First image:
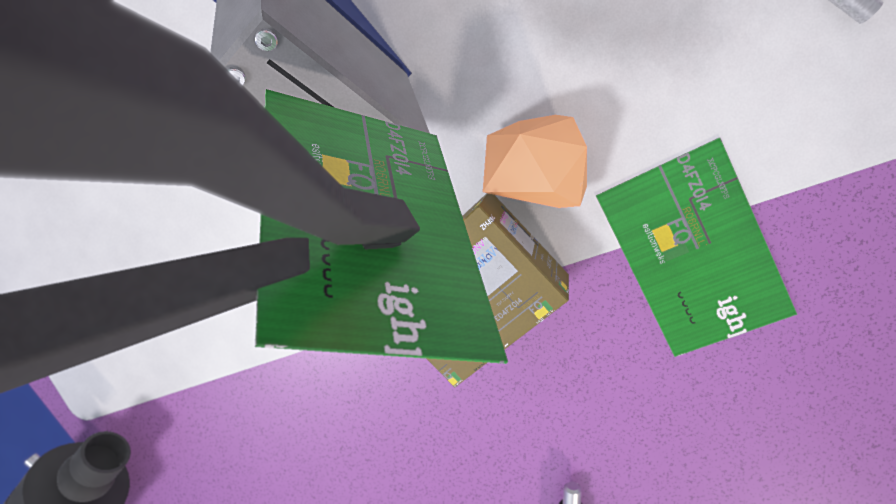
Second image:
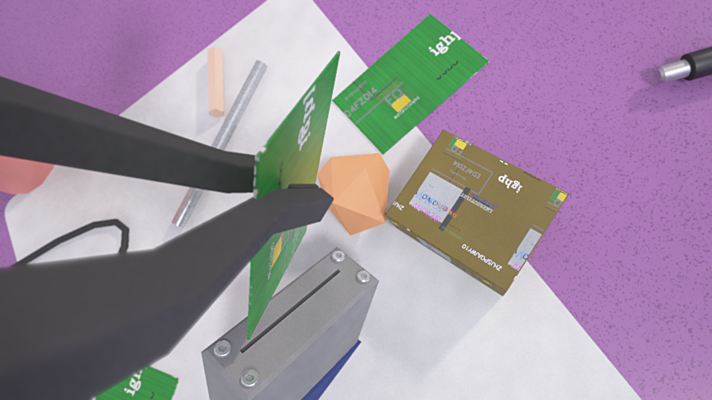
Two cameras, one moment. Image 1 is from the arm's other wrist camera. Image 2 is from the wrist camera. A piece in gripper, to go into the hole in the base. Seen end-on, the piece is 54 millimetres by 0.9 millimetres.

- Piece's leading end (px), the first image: (357, 114)
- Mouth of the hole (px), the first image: (339, 113)
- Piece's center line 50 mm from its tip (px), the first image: (375, 229)
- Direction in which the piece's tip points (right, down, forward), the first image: [-0.20, -0.73, 0.65]
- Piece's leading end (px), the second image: (279, 279)
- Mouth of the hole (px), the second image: (295, 307)
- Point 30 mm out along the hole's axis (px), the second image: (300, 263)
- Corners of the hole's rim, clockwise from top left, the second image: (240, 349), (337, 269), (339, 272), (243, 352)
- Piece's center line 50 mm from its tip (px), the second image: (291, 192)
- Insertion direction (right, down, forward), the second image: [-0.17, 0.71, 0.69]
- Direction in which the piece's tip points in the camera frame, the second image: [-0.20, 0.68, 0.71]
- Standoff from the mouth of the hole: 12.6 mm
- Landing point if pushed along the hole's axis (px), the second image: (278, 297)
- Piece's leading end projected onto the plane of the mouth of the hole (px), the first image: (352, 93)
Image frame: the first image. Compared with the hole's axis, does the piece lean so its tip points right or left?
Right
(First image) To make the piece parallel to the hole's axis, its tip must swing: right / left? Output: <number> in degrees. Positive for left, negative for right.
2
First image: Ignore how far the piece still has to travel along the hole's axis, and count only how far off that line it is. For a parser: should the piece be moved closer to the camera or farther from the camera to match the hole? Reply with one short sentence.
It should be moved farther from the camera.
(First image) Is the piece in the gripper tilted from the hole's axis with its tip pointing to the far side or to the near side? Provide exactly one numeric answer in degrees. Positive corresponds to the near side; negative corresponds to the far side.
1
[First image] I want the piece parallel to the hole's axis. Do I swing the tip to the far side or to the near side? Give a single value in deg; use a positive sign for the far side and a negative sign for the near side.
1
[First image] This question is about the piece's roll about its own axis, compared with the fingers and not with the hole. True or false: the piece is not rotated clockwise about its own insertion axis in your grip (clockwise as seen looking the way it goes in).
True
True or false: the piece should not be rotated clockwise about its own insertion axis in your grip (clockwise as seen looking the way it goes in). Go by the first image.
False
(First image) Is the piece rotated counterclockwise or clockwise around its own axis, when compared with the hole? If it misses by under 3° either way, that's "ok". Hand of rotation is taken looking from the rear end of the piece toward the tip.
Counterclockwise
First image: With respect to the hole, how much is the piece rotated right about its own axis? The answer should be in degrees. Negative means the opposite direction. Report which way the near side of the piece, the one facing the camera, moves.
-24
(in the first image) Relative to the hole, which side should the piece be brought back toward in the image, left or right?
Left
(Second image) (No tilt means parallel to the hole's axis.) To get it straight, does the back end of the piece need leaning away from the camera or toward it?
Away from the camera
